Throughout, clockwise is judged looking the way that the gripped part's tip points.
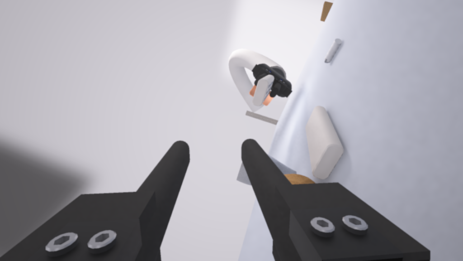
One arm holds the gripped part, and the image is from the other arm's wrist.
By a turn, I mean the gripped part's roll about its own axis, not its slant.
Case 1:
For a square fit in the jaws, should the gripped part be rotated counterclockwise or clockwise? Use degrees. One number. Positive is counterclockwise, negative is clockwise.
19
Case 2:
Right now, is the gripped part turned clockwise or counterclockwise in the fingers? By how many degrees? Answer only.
clockwise, 19 deg
